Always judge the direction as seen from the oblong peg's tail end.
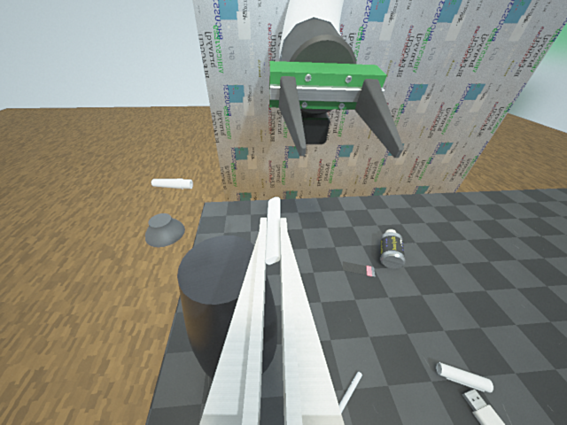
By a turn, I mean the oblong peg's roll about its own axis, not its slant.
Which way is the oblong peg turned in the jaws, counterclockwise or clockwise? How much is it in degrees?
Counterclockwise, 31 deg
